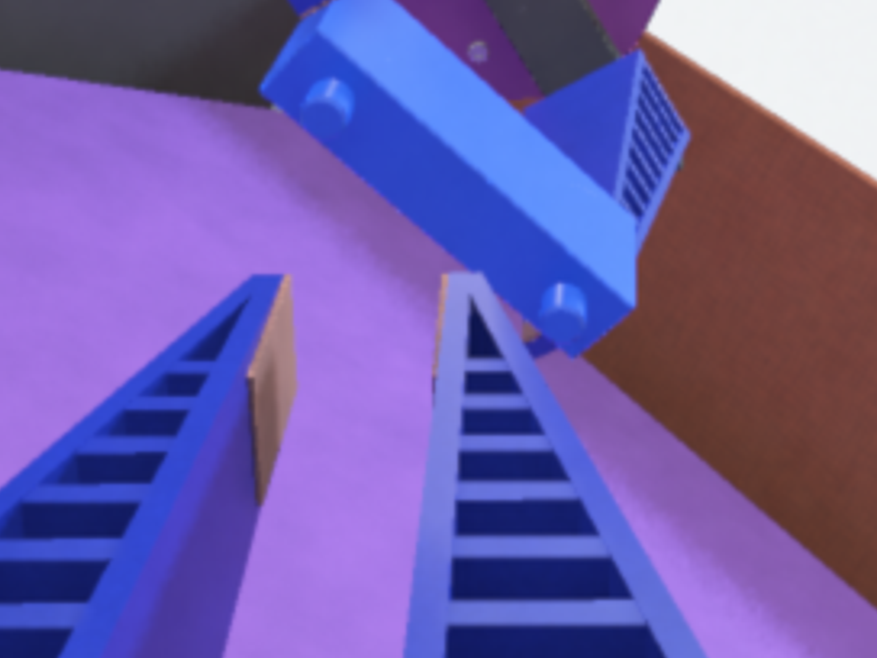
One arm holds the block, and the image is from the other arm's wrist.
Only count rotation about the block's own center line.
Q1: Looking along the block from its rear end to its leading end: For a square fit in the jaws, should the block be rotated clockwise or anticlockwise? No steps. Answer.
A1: Anticlockwise
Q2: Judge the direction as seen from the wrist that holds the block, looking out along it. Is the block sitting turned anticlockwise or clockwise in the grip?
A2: Clockwise
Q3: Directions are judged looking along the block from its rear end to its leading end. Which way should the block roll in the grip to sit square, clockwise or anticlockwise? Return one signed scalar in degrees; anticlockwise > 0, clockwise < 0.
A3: 16
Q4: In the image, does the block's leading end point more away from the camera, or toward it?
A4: Toward
